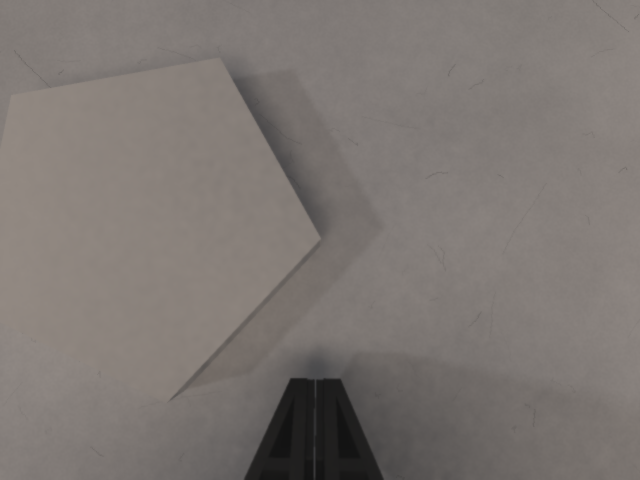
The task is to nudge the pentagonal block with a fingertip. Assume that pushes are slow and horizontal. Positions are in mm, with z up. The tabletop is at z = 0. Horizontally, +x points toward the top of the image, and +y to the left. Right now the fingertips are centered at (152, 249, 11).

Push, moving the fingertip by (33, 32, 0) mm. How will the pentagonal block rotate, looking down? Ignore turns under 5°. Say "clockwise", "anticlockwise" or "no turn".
no turn

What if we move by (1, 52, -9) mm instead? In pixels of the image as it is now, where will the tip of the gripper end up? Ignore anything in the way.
(108, 391)

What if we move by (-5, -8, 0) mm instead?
(348, 424)
